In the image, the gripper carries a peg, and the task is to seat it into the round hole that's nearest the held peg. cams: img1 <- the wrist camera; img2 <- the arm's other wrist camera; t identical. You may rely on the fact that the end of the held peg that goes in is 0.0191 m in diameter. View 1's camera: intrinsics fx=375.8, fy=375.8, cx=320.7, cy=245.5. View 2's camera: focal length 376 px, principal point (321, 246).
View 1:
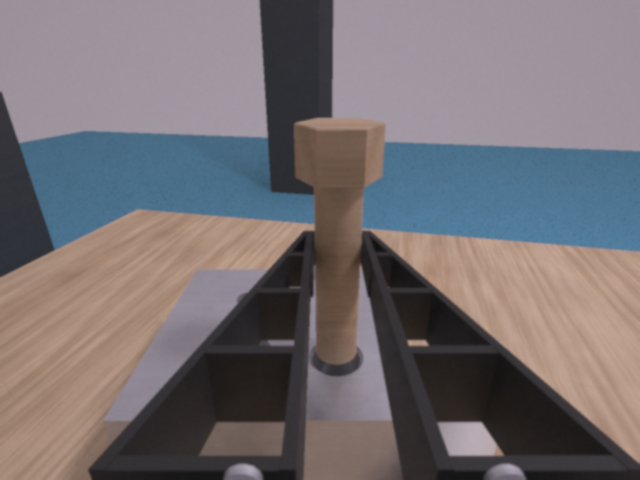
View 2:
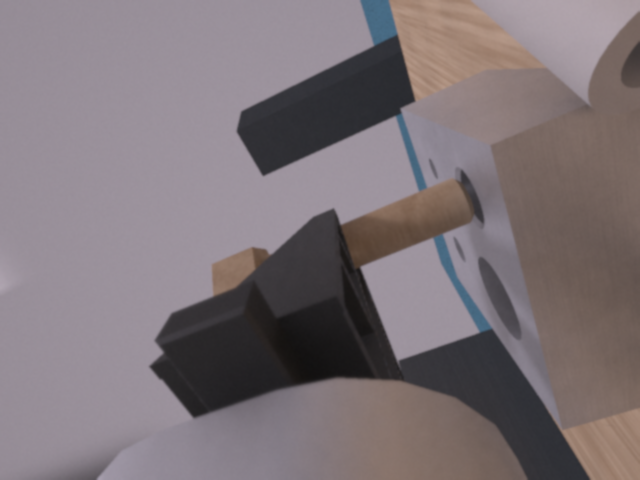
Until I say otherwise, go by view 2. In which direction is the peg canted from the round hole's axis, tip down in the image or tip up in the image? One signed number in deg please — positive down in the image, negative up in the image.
0
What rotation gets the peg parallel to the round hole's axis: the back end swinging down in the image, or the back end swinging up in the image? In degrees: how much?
0°
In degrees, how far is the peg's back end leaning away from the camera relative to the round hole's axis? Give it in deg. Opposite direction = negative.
0
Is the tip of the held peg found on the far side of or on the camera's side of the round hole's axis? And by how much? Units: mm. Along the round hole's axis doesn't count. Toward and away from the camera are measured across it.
far side, 1 mm
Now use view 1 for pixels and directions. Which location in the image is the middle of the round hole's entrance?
(336, 356)
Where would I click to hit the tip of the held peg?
(336, 353)
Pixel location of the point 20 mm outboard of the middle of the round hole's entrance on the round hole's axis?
(336, 321)
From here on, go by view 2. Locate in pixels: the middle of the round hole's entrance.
(469, 198)
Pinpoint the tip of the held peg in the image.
(465, 198)
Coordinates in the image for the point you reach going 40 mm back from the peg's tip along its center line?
(369, 237)
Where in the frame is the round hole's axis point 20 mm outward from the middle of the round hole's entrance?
(419, 218)
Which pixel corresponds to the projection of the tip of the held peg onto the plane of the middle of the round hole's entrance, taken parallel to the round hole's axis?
(468, 197)
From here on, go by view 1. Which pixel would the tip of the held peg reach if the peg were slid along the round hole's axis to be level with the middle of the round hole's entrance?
(336, 355)
